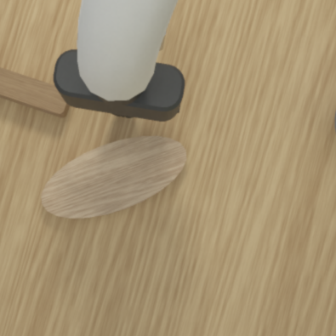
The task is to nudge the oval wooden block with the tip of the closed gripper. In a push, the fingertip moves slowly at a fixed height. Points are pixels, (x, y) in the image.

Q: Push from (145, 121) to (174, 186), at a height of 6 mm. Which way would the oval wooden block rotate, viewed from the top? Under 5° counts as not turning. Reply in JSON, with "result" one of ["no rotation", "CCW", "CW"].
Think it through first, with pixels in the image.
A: In the image, it goes mostly down.
The center of mass is at (114, 177).
The push's line passes right of the center of mass.
Pushing down, right of the center of mass, turns it clockwise.
Answer: {"result": "CW"}
